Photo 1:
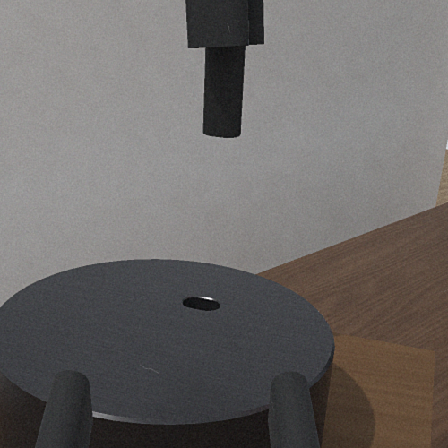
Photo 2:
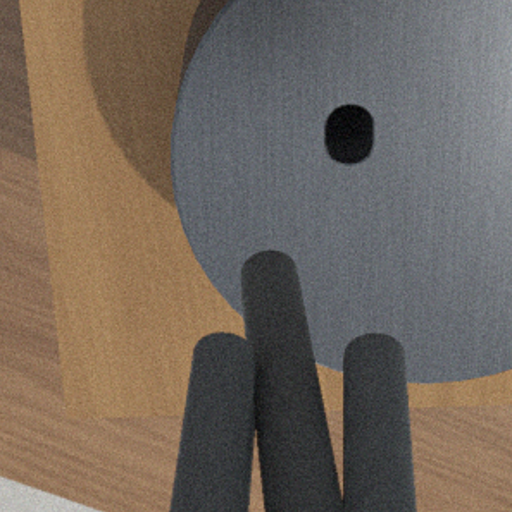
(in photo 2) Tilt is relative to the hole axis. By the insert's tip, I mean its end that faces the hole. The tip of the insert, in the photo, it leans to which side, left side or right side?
left

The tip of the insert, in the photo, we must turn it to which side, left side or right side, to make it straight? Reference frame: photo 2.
right

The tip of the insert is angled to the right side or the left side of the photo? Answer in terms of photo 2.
It is angled to the left side.

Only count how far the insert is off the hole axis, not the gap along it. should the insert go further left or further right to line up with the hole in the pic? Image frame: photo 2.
further right

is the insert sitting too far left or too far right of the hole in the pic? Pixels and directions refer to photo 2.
too far left
